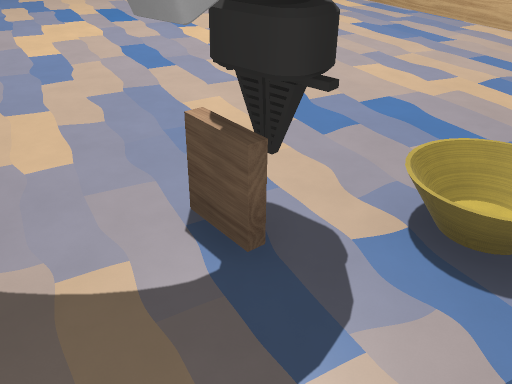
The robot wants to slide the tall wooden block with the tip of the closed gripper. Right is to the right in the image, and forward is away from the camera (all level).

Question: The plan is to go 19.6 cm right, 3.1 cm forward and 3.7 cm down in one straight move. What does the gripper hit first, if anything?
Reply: The bowl
